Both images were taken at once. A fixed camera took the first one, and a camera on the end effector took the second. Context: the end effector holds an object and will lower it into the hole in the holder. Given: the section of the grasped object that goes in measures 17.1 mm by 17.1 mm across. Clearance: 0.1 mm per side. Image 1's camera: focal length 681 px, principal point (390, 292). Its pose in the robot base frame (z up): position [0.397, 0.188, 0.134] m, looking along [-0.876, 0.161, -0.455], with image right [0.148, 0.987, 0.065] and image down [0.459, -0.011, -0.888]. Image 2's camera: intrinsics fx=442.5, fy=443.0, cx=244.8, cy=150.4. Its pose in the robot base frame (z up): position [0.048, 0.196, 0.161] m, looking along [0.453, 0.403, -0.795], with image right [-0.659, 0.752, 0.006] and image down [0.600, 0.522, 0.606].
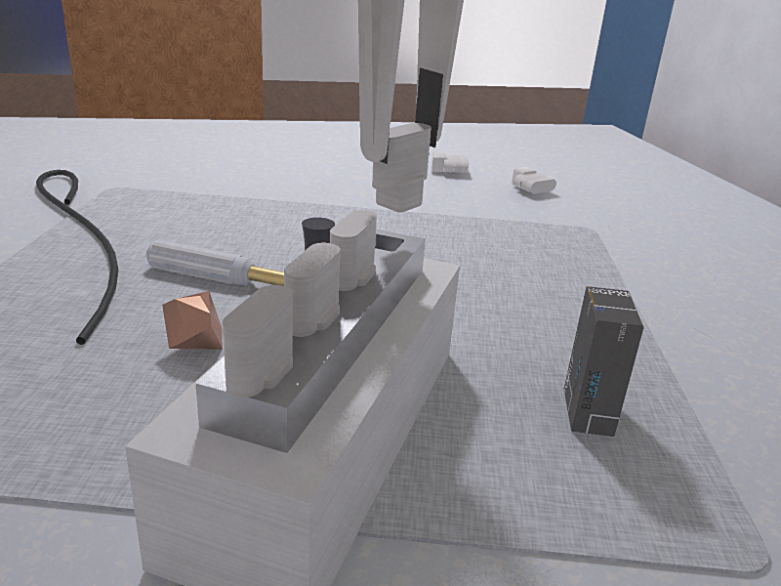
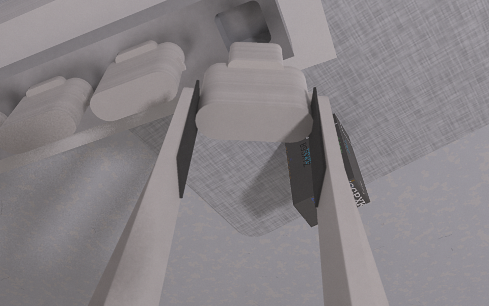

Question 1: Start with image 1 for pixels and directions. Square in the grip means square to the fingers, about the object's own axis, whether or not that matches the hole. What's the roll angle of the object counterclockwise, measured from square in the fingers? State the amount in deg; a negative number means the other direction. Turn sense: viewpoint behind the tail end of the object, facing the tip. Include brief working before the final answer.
Across its tip, its midline runs from (386, 199) to (411, 209)
Square in the fingers, that would run from (386, 199) to (411, 209)
So it's rolled about 0°
Answer: 0

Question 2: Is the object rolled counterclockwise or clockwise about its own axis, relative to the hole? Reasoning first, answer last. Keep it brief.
Across its tip, its midline runs from (386, 199) to (411, 209)
Matched to the hole, that would run from (382, 201) to (415, 207)
So it's rolled about 24° clockwise
Answer: clockwise

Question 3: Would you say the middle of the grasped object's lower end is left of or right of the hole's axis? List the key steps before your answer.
Tip at (398, 204), hole at (383, 242)
Gap along the axis ≈ 20.0 mm
Pushed straight in, it lands at (396, 243)
Its miss has a component of 12.7 px right
Scale that way ≈ 2.06 px/mm
Offset = 12.7 / 2.06 = 6.2 mm
Answer: right

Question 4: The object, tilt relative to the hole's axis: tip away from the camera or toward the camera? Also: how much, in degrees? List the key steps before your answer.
Tip at (398, 204)
30 mm back along its center line: (402, 141)
If it were straight, that would be at (403, 141)
The difference has a component of 0.3 px toward the camera
At about 0.57 px/mm, that's 0.3 / 0.57 = 0.5 mm
Its tail end leans asin(0.5 / 30) = 1° that way, so its tip points away from the camera
Answer: away, 1°
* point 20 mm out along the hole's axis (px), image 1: (385, 203)
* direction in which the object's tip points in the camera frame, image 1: [-0.05, 0.88, 0.47]
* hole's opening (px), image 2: (243, 28)
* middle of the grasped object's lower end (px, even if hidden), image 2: (254, 65)
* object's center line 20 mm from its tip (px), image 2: (254, 95)
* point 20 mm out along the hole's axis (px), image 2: (243, 52)
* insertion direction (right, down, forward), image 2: [-0.01, -0.61, 0.80]
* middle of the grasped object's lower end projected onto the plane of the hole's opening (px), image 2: (253, 41)
